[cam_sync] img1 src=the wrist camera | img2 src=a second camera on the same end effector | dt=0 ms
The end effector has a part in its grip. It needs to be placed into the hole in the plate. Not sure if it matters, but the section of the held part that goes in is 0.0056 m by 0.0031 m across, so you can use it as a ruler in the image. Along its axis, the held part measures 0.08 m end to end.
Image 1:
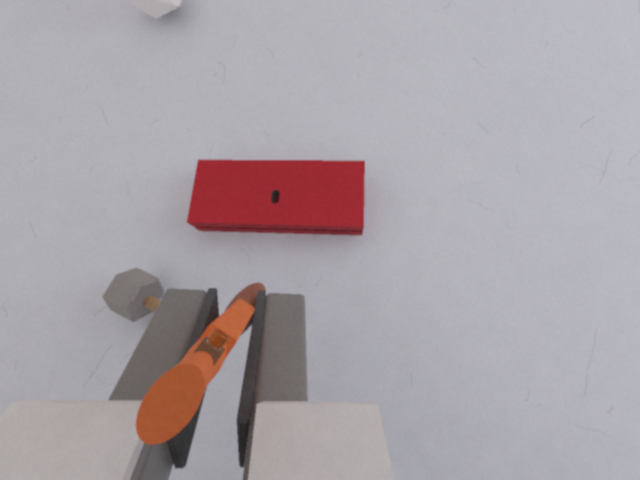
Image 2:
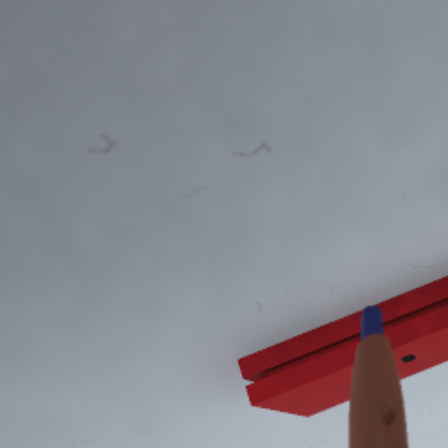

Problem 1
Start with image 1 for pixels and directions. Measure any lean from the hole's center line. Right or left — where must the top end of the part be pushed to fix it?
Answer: It must be pushed to the left.
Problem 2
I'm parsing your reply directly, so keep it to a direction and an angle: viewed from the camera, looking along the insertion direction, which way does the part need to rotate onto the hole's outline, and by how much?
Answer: counterclockwise 31.4°
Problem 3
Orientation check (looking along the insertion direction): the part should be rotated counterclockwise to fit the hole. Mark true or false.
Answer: True
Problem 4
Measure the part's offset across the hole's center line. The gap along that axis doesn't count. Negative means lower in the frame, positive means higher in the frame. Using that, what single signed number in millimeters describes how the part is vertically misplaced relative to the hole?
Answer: -40 mm
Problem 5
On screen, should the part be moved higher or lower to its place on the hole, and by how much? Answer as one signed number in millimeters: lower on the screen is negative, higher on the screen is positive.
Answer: +40 mm
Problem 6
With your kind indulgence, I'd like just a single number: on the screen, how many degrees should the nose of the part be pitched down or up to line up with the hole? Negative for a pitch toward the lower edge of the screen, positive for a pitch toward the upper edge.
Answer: -12.9°
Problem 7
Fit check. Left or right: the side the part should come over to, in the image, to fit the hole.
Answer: Right
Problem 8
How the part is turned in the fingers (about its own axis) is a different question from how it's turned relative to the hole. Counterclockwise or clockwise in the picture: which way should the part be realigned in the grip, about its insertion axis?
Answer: counterclockwise
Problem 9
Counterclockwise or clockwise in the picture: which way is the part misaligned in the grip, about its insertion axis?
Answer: clockwise
